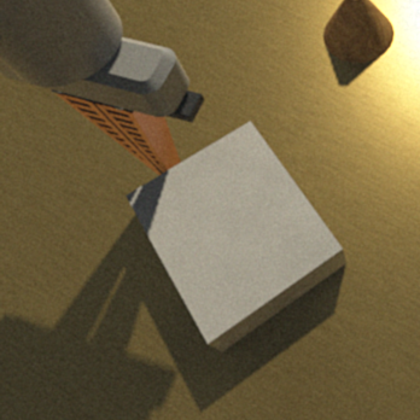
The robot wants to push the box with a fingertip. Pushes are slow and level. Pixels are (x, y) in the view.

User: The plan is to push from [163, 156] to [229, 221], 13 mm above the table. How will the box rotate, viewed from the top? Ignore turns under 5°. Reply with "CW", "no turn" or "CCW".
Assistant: no turn
